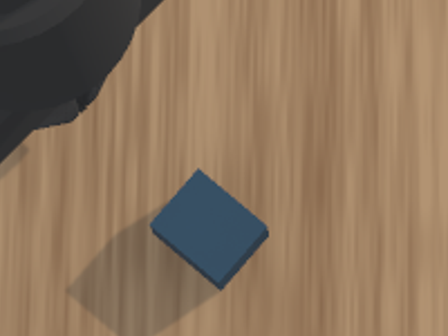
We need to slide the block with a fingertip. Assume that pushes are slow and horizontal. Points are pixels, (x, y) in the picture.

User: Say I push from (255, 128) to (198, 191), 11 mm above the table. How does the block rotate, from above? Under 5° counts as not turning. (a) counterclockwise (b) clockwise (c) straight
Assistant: a
